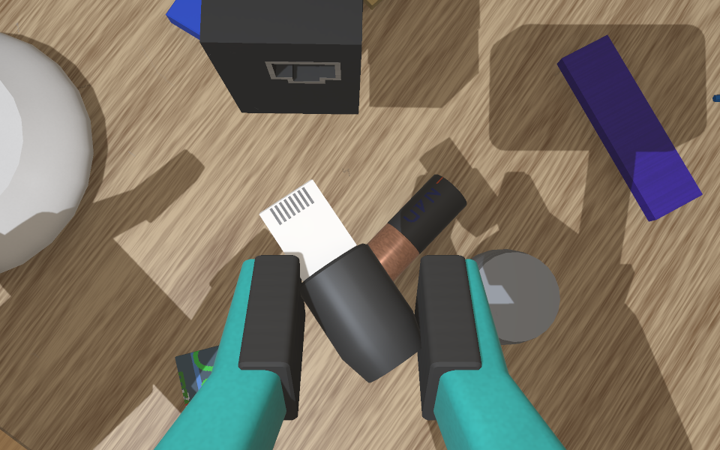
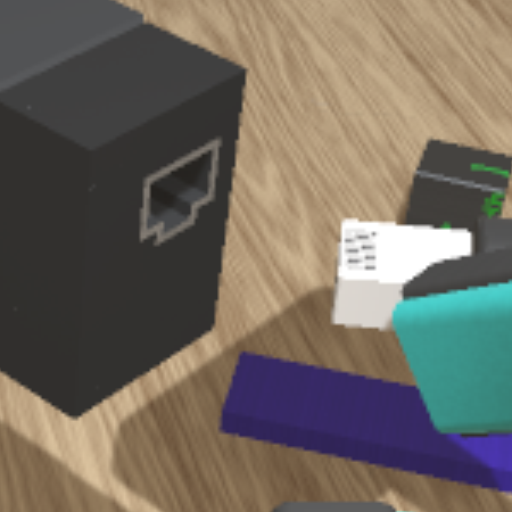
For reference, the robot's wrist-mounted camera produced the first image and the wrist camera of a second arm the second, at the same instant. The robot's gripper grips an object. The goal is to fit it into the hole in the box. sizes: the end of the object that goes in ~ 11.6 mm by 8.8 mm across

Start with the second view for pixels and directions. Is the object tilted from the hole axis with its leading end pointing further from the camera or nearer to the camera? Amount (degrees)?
Nearer, 27°
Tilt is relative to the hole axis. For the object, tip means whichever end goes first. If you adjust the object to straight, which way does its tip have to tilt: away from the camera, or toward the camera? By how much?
Away from the camera, 27 degrees
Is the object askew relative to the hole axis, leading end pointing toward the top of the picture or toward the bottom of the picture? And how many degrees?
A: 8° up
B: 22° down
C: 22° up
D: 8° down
B
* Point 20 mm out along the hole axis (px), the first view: [302, 171]
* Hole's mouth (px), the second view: [180, 189]
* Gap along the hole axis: 25.9 mm
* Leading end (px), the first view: [287, 199]
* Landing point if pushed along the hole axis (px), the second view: [168, 181]
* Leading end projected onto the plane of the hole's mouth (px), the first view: [290, 66]
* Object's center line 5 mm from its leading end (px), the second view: [380, 275]
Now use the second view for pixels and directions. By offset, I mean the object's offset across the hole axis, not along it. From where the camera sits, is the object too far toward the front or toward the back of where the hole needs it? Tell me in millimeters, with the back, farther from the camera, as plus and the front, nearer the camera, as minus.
-3.3 mm
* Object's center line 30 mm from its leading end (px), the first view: [377, 334]
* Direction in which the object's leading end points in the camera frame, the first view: [-0.56, -0.82, 0.12]
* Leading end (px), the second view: [337, 271]
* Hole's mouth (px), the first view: [304, 71]
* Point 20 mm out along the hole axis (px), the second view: [307, 256]
